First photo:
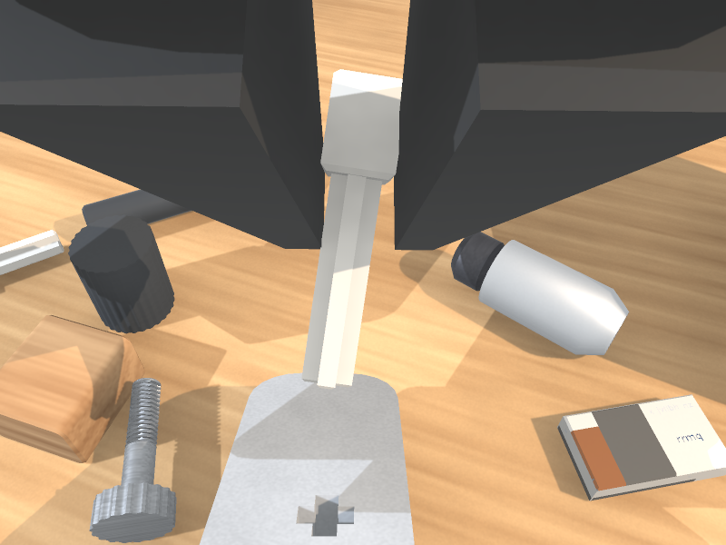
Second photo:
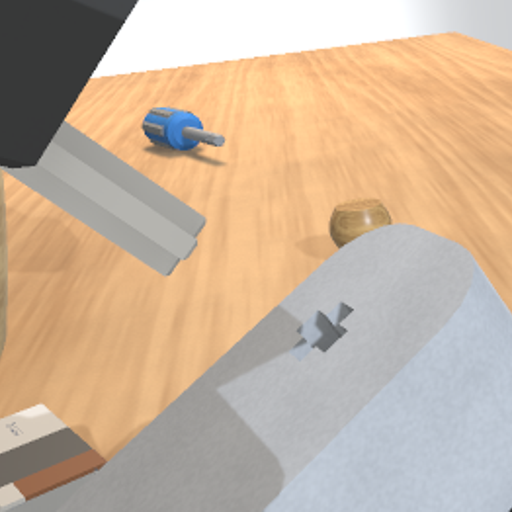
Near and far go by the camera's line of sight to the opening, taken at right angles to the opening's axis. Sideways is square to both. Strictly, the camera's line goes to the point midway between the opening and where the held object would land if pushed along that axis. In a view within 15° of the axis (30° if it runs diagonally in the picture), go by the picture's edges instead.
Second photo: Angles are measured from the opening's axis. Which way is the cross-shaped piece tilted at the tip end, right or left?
Right
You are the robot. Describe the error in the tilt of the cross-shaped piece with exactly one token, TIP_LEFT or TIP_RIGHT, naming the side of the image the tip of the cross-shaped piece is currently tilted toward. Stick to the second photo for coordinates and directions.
TIP_RIGHT
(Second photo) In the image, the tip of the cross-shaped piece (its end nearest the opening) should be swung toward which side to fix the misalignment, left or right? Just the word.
left
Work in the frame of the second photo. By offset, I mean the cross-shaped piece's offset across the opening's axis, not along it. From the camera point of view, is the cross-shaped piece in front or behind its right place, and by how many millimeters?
In front, 0.8 mm
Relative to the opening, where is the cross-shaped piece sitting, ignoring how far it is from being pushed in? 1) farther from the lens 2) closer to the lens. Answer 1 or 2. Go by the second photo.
2
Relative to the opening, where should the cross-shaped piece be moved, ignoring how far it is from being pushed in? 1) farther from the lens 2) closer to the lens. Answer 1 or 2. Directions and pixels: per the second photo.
1
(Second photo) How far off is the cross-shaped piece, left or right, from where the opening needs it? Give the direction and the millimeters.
7.2 mm left
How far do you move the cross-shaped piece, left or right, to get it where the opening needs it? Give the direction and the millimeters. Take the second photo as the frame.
7.2 mm right
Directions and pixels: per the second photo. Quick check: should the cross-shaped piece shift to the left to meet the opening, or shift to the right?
It should shift to the right.
